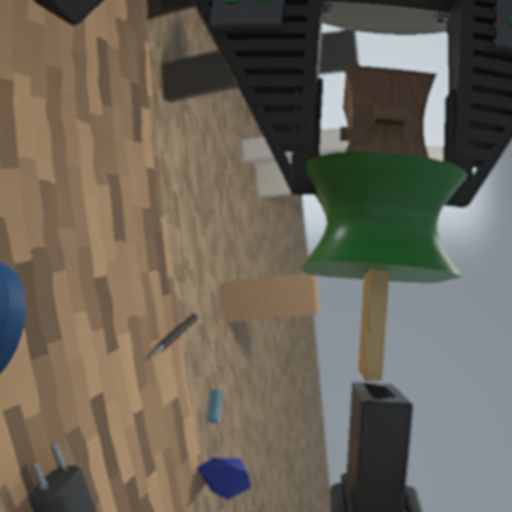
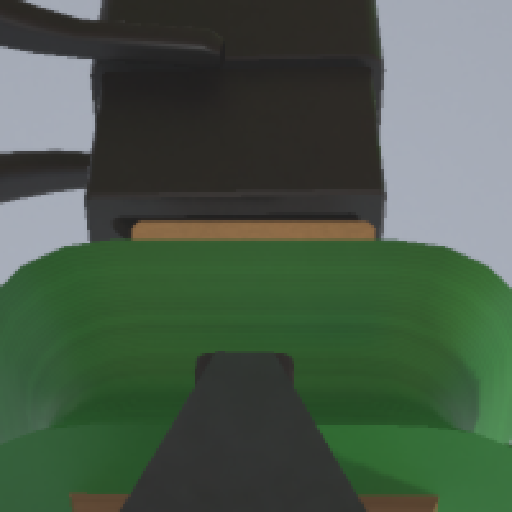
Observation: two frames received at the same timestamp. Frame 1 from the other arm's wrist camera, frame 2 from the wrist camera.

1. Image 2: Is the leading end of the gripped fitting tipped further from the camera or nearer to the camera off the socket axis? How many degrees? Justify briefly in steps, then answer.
If it were straight, the gripped fitting would be seen about 35° from end-on
It's seen about 35° from end-on
Its back end leans 35 - 35 = 0°
So: 0°

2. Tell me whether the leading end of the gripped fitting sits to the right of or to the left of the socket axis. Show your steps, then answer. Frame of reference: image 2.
Leading end at (252, 237), socket at (235, 238)
Gap along the axis ≈ 3.4 mm
Pushed straight in, it lands at (252, 219)
Its miss has a component of 17.4 px to the right
Scale that way ≈ 8.82 px/mm
Offset = 17.4 / 8.82 = 2.0 mm
So: right

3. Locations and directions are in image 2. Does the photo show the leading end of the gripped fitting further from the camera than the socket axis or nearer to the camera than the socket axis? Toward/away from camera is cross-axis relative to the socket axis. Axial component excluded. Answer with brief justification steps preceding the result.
Image 2: leading end at (252, 237), socket at (235, 238)
Image 1: leading end at (370, 376), socket at (379, 390)
Let g be the gap along the axis, d the offset away from image 2's camera, and s the offset to the right in image 2
s ≈ 2.0 mm
In image 2 it looks -0.1 mm out along the axis: 0.58 g + 0.82 d - 0.01 s = -0.1
In image 1 it looks 3.6 mm out along the axis: 0.99 g + 0.01 d + 0.13 s = 3.6
Solving: g = 3.4 mm, d = -2.5 mm
So: nearer
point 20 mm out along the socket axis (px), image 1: (384, 311)
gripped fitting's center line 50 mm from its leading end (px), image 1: (381, 181)
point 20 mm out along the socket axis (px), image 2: (233, 352)
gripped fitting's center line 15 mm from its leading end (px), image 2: (252, 323)
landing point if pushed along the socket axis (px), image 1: (369, 389)

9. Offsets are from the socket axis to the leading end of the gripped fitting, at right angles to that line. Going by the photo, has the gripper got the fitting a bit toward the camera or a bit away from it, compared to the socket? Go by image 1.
A bit away from the camera, 1.7 mm.

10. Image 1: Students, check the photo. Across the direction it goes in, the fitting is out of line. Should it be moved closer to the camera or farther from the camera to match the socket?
Closer
